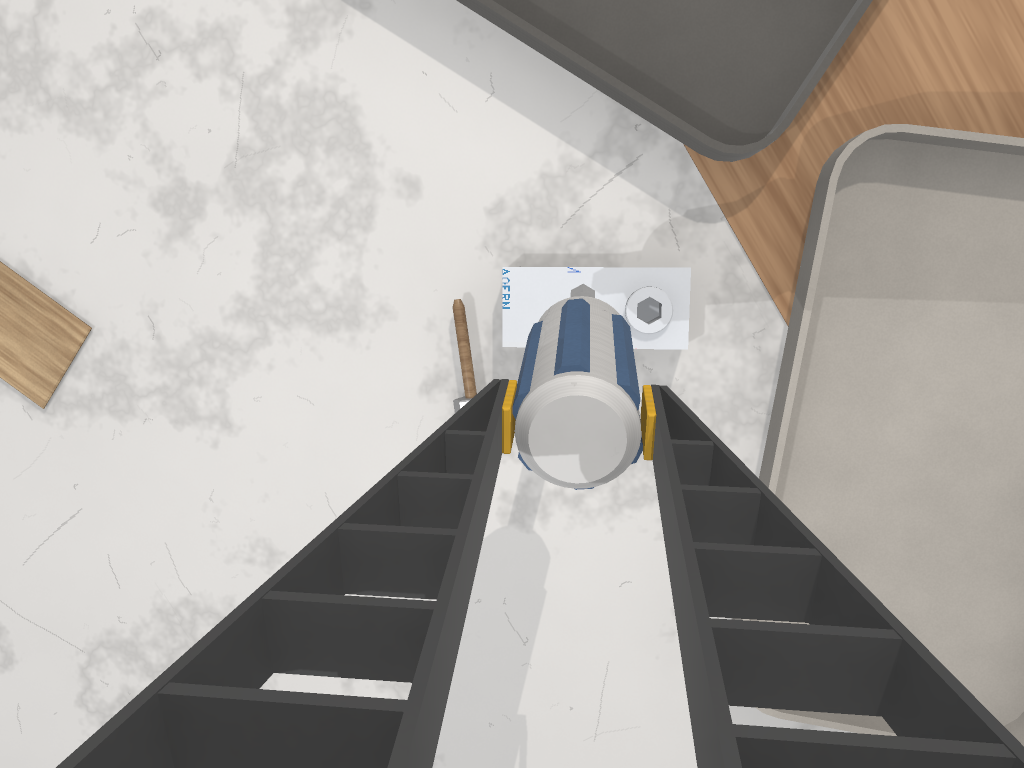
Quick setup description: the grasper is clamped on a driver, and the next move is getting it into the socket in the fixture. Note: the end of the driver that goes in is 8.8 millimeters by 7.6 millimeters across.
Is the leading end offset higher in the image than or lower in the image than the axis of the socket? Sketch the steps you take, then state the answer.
Leading end at (582, 296), socket at (649, 310)
Gap along the axis ≈ 12.8 mm
Pushed straight in, it lands at (583, 295)
Its miss has a component of 15.1 px up in the image
Scale that way ≈ 3.0 px/mm
Offset = 15.1 / 3.0 = 5.0 mm
Answer: higher
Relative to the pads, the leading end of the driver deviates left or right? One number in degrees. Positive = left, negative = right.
0
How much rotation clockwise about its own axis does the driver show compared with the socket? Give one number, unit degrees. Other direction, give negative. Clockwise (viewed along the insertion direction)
1
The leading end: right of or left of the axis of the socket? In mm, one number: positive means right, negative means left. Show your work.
Leading end at (582, 296), socket at (649, 310)
Gap along the axis ≈ 12.8 mm
Pushed straight in, it lands at (583, 295)
Its miss has a component of 66.3 px left
Scale that way ≈ 3.01 px/mm
Offset = 66.3 / 3.01 = 22.0 mm
Answer: -22.0
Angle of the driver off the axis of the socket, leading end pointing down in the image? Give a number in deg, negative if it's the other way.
-14
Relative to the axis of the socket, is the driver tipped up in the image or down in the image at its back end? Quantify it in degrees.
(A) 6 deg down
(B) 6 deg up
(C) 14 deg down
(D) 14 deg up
C
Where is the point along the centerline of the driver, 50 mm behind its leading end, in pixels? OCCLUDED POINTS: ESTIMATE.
(580, 350)
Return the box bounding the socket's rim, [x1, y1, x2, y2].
[637, 297, 661, 323]
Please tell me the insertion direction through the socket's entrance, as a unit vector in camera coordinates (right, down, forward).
[0.11, -0.14, 0.98]
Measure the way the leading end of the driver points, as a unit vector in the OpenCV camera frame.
[0.09, -0.38, 0.92]
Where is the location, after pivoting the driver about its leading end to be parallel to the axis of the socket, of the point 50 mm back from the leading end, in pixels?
(579, 303)
